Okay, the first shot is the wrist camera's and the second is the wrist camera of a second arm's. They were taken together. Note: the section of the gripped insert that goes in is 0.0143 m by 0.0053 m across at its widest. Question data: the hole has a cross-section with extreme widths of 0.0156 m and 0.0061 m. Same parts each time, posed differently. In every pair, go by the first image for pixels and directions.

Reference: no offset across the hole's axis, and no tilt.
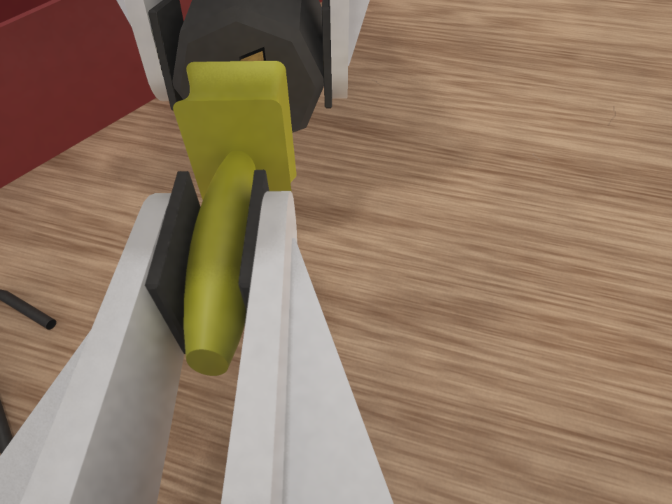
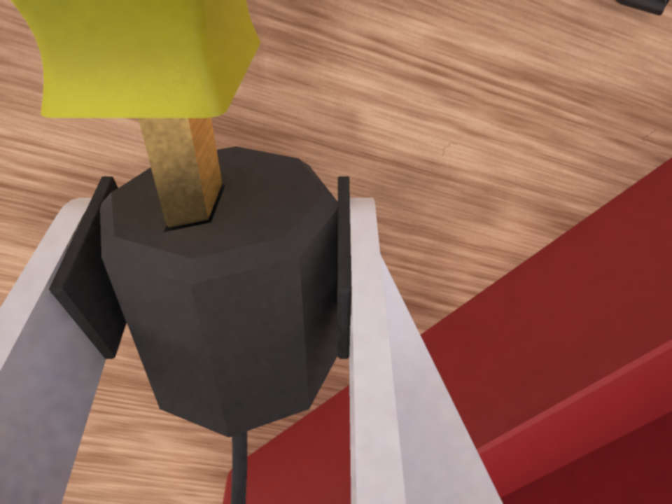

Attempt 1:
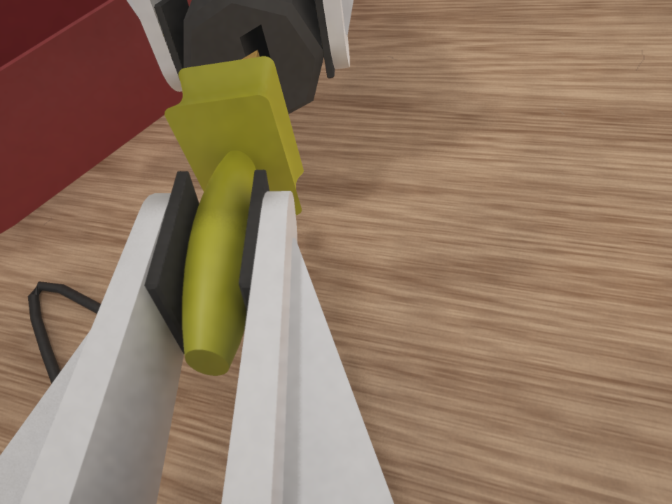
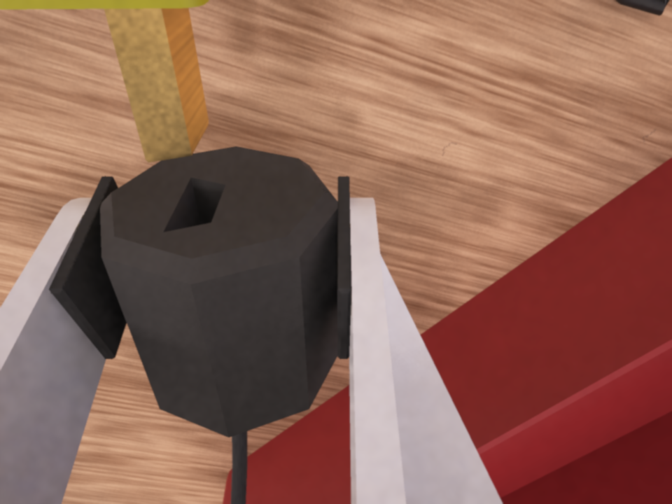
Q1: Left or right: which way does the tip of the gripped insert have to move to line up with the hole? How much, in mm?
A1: 0 mm

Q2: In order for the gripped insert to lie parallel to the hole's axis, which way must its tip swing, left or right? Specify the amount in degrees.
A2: 0 degrees
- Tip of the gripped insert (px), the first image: (255, 78)

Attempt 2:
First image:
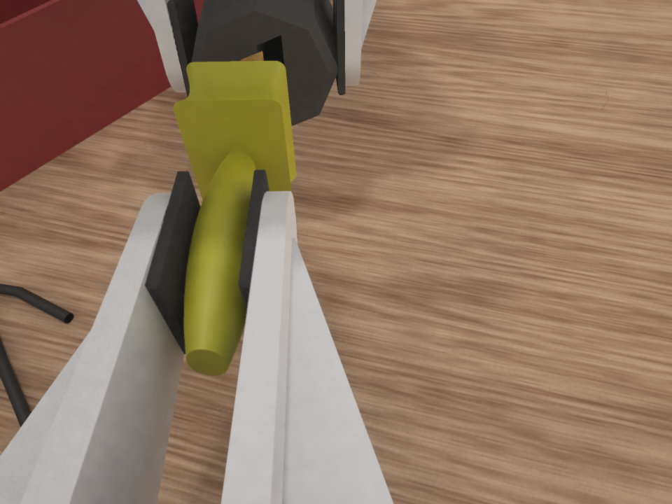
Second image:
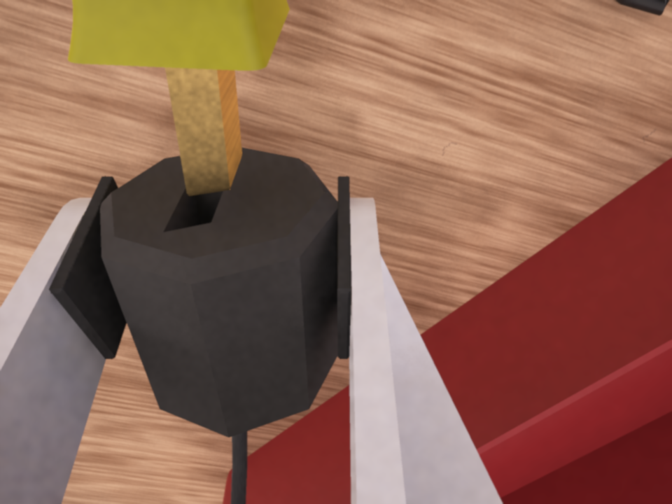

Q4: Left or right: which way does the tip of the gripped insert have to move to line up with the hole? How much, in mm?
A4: 4 mm right

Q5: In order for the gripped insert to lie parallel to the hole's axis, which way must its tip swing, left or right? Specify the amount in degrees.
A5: 2 degrees left
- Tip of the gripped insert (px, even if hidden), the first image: (255, 78)
